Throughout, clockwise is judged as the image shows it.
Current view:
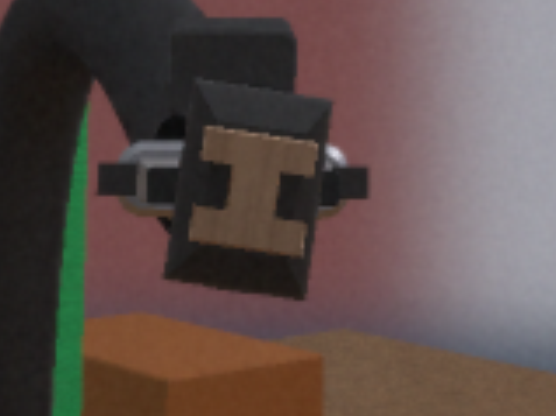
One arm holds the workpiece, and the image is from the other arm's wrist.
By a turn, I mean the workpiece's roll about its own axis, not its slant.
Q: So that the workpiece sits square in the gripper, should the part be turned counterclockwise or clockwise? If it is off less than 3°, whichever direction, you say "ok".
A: counterclockwise
